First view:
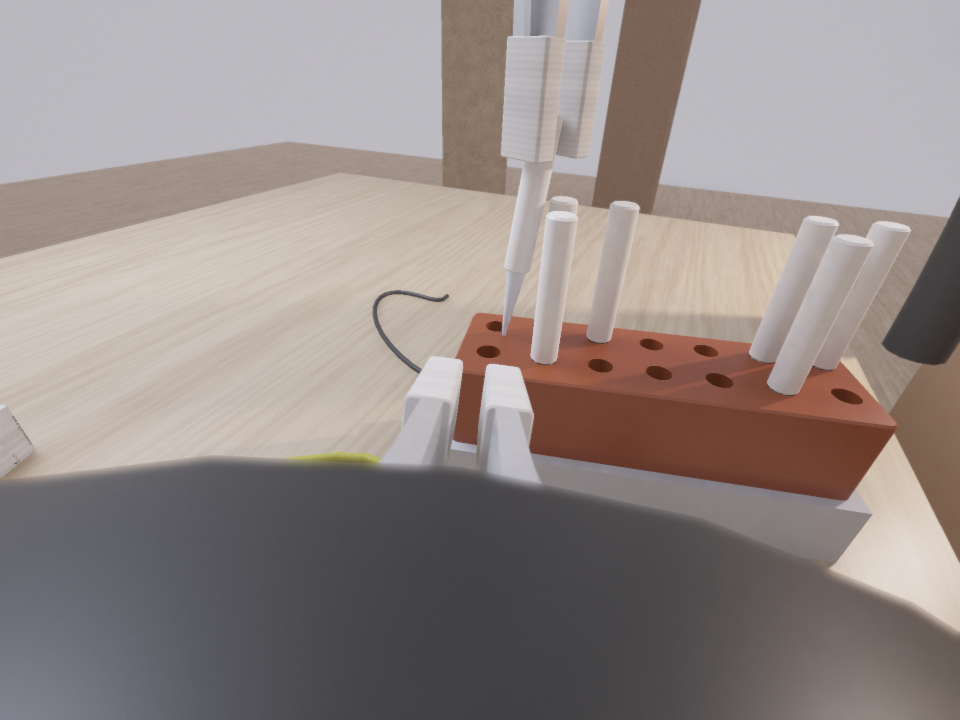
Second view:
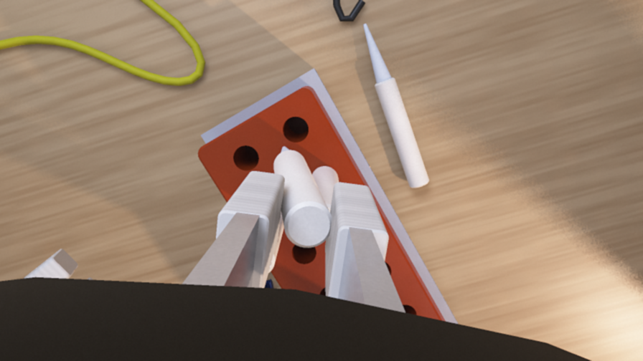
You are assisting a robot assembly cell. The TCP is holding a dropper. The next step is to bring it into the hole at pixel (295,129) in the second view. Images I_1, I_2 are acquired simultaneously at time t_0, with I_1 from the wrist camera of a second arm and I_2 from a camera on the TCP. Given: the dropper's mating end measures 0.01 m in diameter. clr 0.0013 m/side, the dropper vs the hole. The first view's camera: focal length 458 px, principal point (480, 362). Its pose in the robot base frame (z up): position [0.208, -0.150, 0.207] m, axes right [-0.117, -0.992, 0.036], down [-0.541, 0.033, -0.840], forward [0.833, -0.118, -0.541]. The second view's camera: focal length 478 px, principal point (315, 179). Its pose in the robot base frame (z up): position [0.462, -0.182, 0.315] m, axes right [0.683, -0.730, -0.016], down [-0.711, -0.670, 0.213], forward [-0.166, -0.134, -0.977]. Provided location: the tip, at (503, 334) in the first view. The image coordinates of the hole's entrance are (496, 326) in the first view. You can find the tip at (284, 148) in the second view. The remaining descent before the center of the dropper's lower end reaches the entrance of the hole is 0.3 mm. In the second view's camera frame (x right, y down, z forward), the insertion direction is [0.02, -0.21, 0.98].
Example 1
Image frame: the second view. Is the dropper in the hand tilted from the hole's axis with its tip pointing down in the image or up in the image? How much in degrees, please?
2.6° up

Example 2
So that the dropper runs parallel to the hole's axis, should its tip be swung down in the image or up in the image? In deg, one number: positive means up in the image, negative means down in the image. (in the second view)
-2.6

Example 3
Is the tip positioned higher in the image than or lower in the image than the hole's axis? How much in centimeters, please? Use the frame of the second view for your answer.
0.92 cm lower

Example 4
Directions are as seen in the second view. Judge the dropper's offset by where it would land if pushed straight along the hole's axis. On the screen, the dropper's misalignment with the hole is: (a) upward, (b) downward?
(b) downward

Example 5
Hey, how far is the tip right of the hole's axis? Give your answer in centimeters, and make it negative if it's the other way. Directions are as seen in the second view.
-0.56
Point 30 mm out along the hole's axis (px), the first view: (499, 276)
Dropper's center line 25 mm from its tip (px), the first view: (512, 291)
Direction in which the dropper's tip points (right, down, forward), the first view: [-0.16, 0.87, 0.47]
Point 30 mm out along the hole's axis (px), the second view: (291, 137)
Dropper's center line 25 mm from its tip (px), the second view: (287, 159)
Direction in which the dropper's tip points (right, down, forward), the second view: [-0.12, -0.26, 0.96]
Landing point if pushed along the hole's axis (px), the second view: (284, 148)
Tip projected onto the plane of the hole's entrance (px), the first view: (503, 335)

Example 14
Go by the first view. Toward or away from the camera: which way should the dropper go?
Away from the camera

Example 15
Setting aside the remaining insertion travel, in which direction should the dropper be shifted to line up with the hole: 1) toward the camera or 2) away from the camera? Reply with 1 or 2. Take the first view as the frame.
2
